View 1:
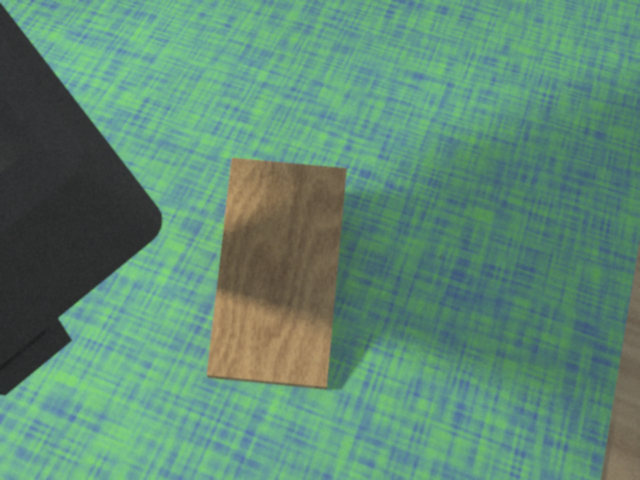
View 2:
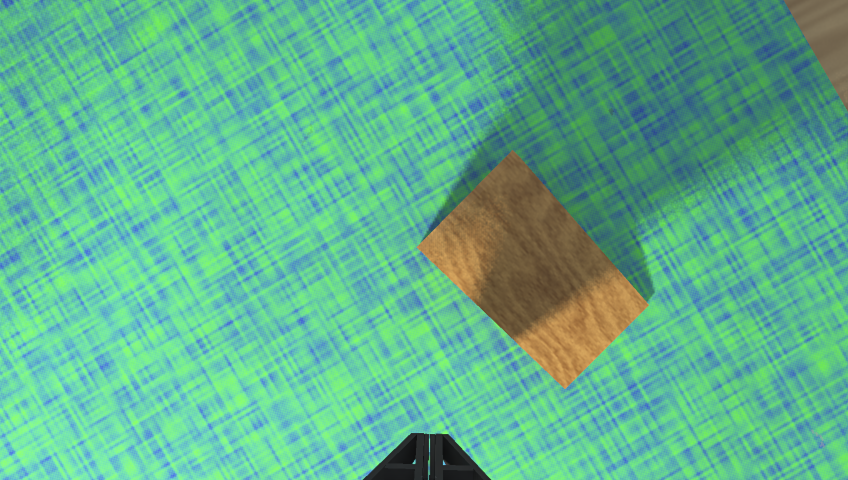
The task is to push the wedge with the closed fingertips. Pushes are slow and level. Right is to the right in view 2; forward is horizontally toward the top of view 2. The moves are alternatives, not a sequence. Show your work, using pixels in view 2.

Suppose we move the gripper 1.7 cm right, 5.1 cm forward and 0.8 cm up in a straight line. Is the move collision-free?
Path of the gripper's tip: (429, 444) to (501, 242)
Height above the table: 3.3 cm to 4.1 cm
Nothing is in the way.
Answer: Yes

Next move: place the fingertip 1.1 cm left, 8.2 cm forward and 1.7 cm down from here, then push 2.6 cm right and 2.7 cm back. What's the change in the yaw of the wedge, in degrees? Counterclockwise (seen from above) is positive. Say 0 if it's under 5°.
Center of mass: (517, 256)
Path: (389, 125) to (485, 222)
The line of the push goes through the center of mass.
That leaves almost no lever to turn it.
Answer: 0

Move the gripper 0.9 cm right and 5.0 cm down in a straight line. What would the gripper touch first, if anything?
Path of the gripper's tip: (429, 444) to (458, 392)
Height above the table: 3.3 cm to -1.8 cm
After 3.4 cm, a finger hits the table at (454, 417).
Answer: The table

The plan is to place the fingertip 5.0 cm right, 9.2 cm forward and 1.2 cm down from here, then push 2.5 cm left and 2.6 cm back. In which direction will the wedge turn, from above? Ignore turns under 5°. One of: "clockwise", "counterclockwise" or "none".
Center of mass: (517, 256)
Path: (618, 84) to (523, 181)
Looking along the push, its line passes 1.4 cm right of the center of mass.
Pushing on the right turns it counterclockwise.
Answer: counterclockwise

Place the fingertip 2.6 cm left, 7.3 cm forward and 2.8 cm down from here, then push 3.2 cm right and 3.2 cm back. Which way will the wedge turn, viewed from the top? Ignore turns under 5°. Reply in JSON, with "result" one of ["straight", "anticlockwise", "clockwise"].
Center of mass: (517, 256)
Path: (341, 164) to (451, 272)
Looking along the push, its line passes 1.7 cm right of the center of mass.
Pushing on the right turns it counterclockwise.
Answer: {"result": "anticlockwise"}

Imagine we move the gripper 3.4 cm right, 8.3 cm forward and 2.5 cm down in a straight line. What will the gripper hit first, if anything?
Path of the gripper's tip: (429, 444) to (549, 128)
Height above the table: 3.3 cm to 0.8 cm
After 4.6 cm, a finger hits the wedge at (475, 288).
Answer: The wedge
